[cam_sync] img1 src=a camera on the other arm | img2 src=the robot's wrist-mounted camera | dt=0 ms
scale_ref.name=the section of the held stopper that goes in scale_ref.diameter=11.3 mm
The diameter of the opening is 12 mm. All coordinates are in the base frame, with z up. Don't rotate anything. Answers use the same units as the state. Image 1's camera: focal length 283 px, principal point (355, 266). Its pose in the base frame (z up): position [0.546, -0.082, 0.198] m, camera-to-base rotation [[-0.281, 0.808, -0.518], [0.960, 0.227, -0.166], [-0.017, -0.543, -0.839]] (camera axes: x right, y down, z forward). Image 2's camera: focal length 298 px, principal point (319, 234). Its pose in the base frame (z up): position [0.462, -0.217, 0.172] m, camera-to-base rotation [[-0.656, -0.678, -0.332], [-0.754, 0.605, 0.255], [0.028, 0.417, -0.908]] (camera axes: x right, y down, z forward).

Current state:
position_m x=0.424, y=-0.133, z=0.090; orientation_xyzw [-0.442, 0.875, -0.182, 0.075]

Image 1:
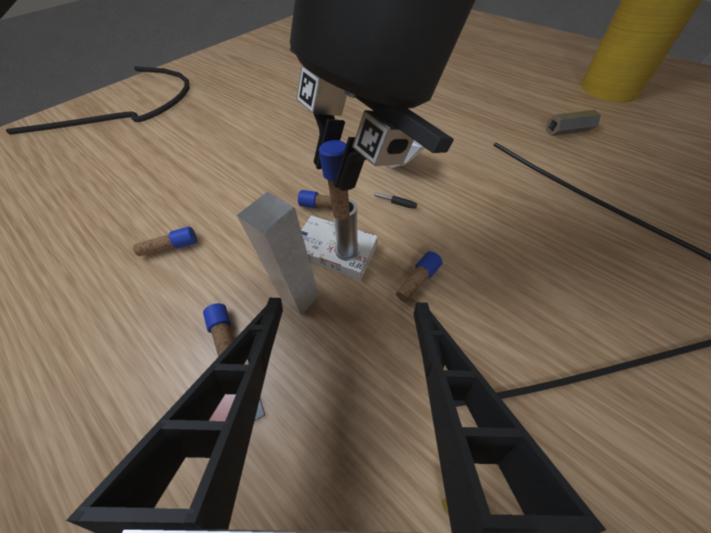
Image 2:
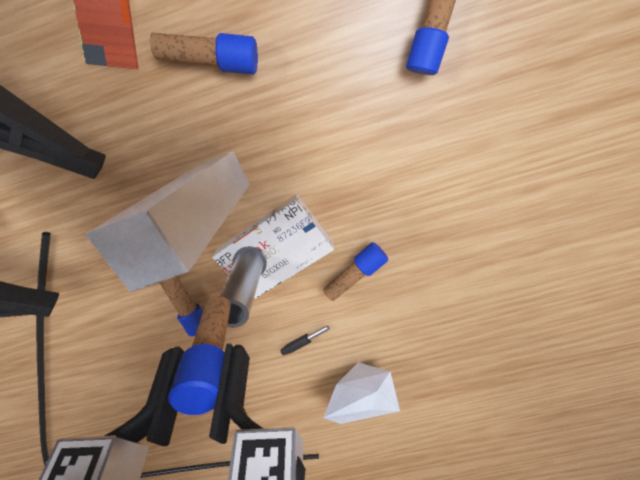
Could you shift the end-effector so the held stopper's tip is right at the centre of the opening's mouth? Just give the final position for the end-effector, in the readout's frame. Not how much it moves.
x=0.417, y=-0.133, z=0.089
